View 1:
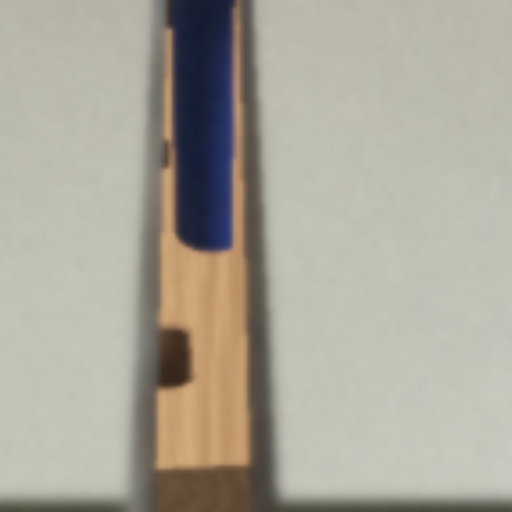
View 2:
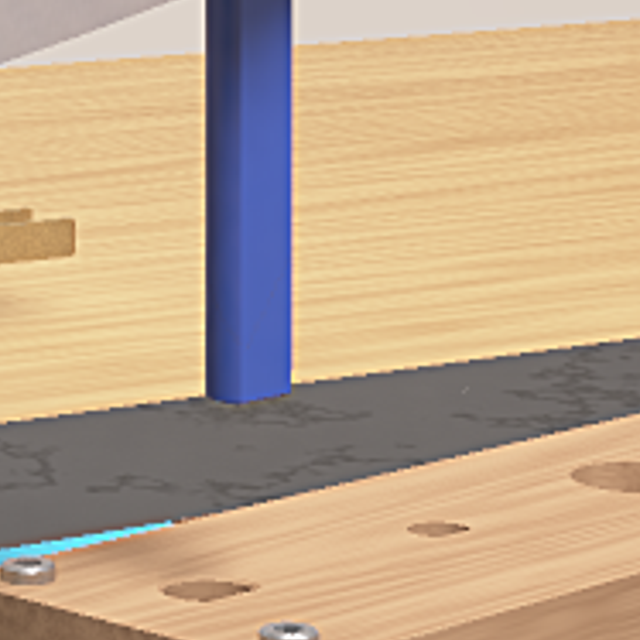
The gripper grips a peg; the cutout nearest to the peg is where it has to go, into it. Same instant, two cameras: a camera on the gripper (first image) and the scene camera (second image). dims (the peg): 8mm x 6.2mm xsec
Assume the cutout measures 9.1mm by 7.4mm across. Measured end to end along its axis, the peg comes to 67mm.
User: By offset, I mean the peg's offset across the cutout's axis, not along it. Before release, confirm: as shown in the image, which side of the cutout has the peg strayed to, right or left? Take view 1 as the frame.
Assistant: Right
